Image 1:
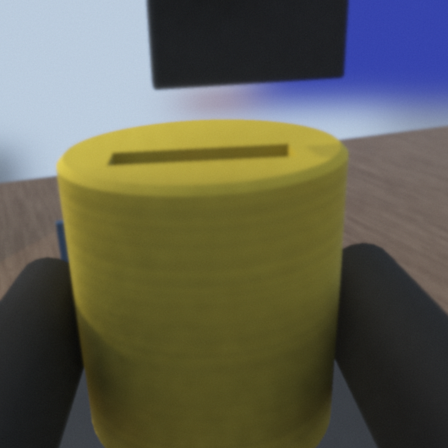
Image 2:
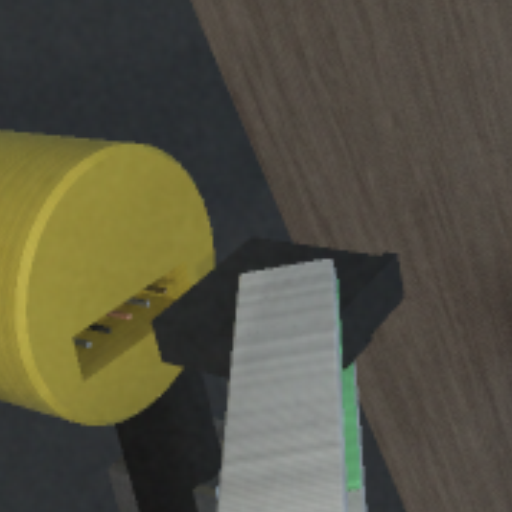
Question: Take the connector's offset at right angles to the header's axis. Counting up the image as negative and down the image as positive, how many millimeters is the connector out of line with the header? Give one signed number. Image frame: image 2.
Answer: -5 mm

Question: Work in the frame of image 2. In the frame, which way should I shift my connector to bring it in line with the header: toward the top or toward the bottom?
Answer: bottom

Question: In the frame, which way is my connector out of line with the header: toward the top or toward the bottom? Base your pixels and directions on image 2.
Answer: top

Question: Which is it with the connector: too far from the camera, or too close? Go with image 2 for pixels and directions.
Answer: Too far from the camera, 4 mm.

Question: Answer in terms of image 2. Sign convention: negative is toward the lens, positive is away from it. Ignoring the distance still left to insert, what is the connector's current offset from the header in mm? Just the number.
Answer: 4

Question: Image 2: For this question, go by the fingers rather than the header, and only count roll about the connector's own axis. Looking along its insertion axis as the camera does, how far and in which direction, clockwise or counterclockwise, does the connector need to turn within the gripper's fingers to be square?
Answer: It needs to turn 3° counterclockwise in the fingers.

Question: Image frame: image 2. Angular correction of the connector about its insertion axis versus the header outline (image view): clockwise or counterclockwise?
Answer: clockwise
